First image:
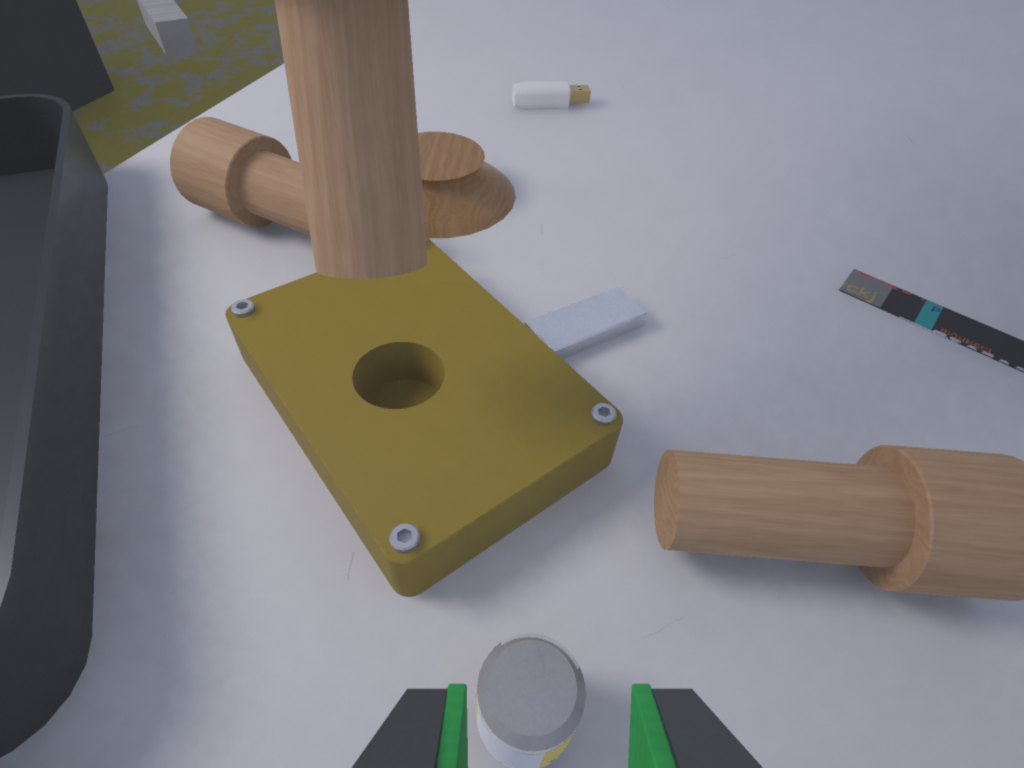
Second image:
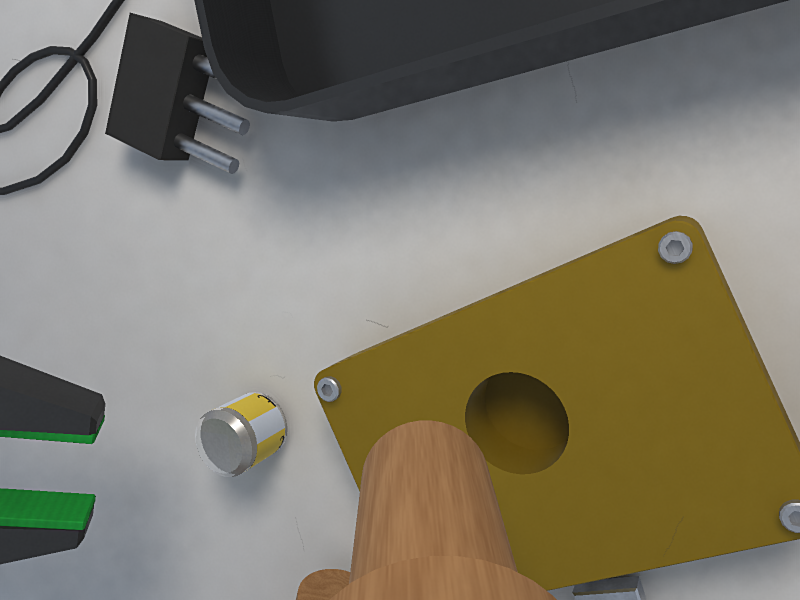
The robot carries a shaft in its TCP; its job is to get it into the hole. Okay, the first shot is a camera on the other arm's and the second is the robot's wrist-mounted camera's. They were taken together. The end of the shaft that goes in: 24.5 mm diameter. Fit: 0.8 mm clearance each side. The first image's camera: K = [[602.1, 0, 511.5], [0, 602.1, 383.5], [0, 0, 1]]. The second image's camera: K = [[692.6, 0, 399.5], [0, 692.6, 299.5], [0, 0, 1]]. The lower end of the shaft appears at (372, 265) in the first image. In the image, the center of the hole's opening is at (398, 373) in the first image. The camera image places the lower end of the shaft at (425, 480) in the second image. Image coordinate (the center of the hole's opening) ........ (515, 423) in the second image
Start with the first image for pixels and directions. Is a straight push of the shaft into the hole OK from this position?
Not yet. Swing the shaft's back end 24 deg toward the viewer, pivoting on its tip. Move the shaft 2.6 mm to the right and 6.2 mm away from the viewer. Then guide it straight in.
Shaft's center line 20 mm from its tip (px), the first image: (361, 170)
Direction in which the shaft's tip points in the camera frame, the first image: [0.02, 0.91, 0.41]
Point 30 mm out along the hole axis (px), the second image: (477, 471)
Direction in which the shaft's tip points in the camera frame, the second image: [0.00, -0.20, 0.98]
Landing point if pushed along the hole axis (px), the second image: (490, 410)
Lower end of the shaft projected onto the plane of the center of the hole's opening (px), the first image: (391, 391)
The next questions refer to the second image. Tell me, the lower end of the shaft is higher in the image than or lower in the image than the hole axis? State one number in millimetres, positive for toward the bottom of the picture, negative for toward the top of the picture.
-2.4
